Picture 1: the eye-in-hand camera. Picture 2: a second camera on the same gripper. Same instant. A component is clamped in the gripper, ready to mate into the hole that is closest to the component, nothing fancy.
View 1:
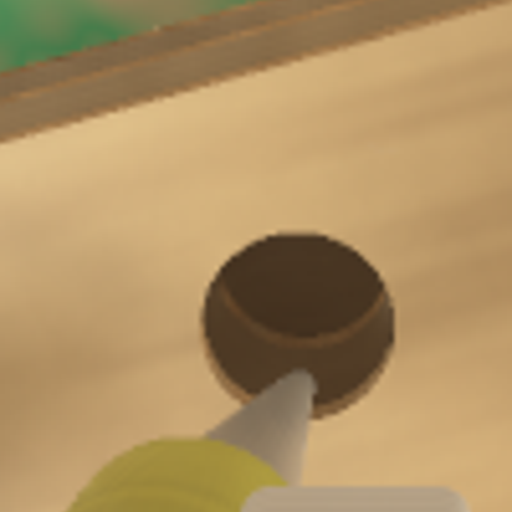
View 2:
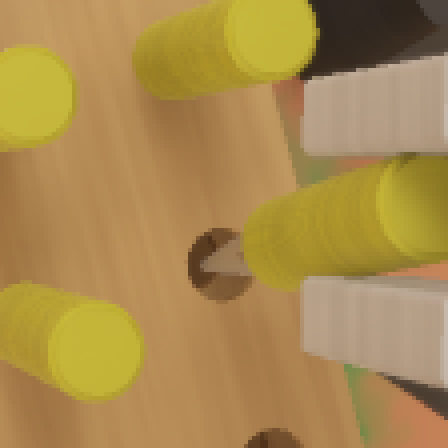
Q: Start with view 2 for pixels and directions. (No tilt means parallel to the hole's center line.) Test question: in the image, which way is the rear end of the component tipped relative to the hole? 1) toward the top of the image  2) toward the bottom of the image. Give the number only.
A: 1
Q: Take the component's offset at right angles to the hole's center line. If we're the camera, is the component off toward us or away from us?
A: toward us
